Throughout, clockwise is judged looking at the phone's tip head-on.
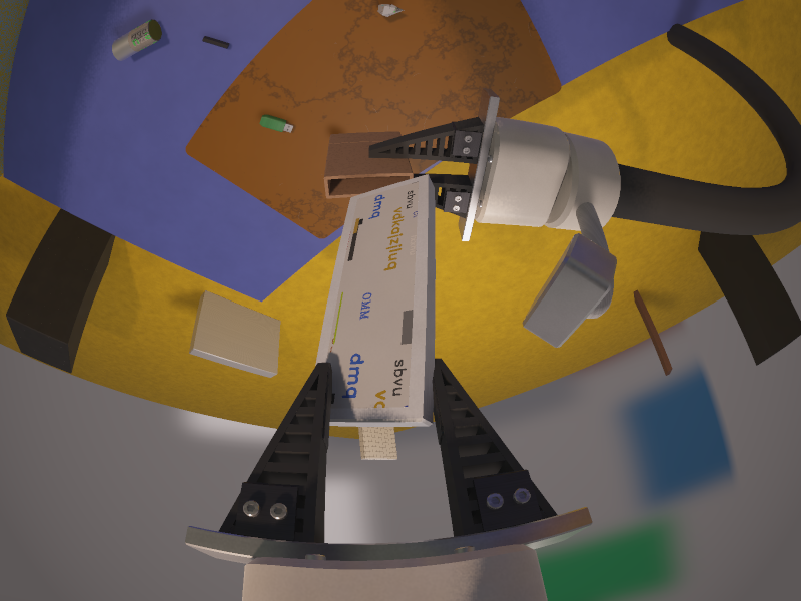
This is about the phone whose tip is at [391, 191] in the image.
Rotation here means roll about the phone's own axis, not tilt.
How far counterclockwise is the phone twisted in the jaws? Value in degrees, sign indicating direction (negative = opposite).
-26
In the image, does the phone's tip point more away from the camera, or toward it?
away
